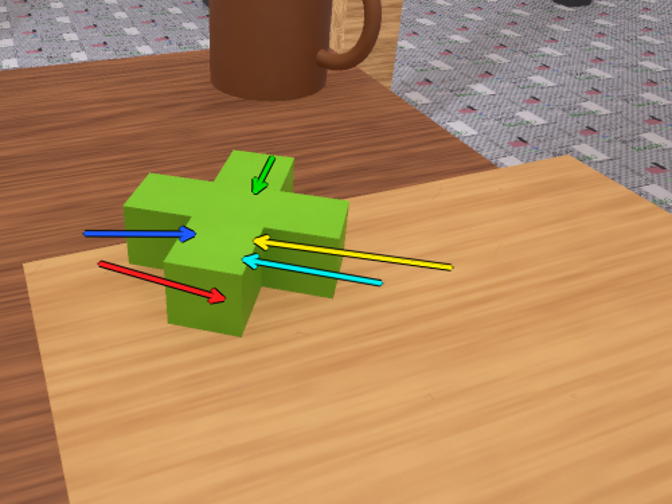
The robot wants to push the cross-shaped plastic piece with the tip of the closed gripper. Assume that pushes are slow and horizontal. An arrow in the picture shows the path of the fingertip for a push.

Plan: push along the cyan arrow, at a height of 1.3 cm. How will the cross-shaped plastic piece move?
It slides, and turns clockwise by about 20° (seen from above).
